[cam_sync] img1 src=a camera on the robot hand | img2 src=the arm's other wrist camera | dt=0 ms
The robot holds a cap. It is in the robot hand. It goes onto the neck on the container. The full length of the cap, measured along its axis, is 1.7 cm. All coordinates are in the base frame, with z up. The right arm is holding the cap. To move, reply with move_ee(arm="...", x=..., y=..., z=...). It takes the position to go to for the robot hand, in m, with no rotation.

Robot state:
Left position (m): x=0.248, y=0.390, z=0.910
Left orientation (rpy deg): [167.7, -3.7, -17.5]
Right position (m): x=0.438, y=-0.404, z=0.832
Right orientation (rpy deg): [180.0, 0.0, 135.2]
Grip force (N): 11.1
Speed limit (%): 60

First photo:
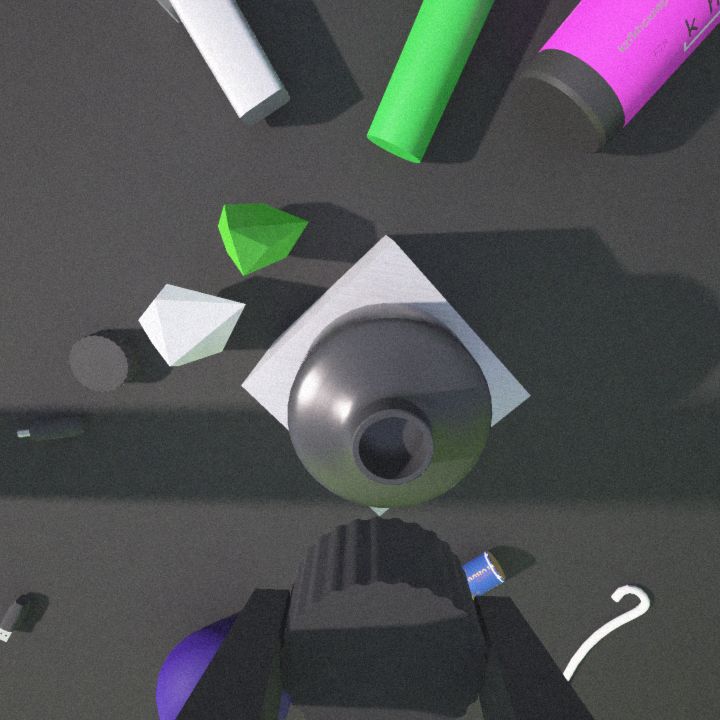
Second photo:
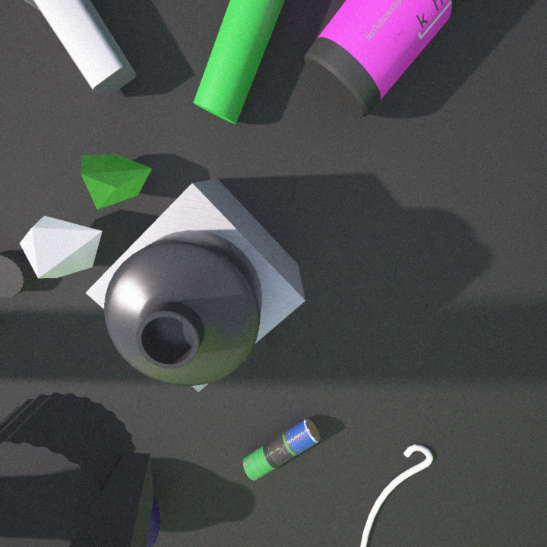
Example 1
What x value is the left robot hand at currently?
0.248 m
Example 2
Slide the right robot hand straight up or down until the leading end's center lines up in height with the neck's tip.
move_ee(arm="right", x=0.438, y=-0.404, z=0.767)
